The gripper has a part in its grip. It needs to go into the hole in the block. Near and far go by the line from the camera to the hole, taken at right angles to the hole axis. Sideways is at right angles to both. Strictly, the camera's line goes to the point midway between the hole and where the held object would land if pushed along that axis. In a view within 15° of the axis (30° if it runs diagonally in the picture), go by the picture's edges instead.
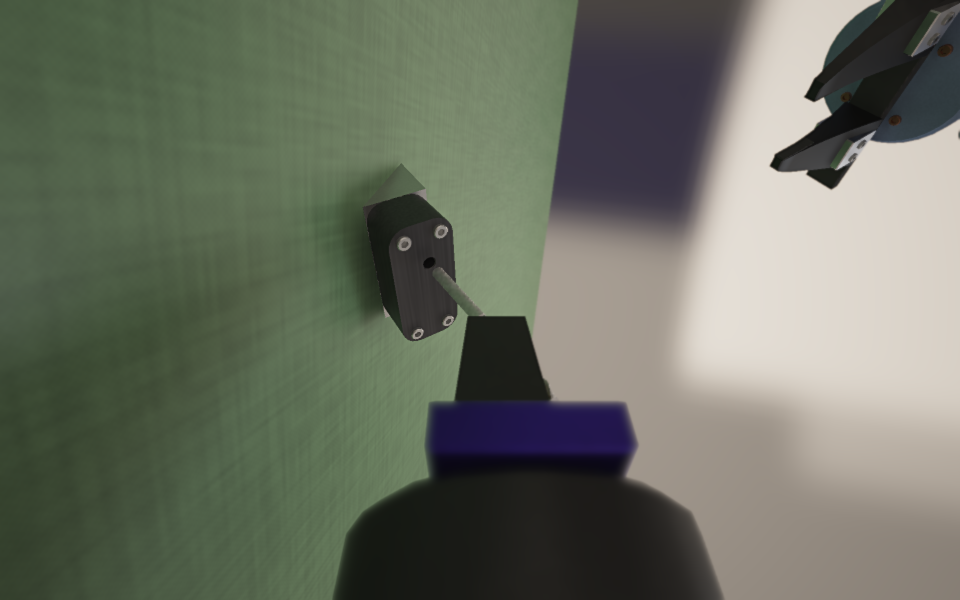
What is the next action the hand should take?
It's lined up and straight, so push it straight in.
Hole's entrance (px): (429, 263)
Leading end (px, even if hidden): (437, 271)
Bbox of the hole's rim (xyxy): [423, 257, 435, 269]
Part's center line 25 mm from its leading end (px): (472, 310)
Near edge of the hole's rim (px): (426, 259)
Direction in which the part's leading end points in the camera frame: [-0.53, -0.55, 0.64]
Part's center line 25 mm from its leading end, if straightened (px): (472, 310)
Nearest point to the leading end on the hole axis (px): (436, 271)
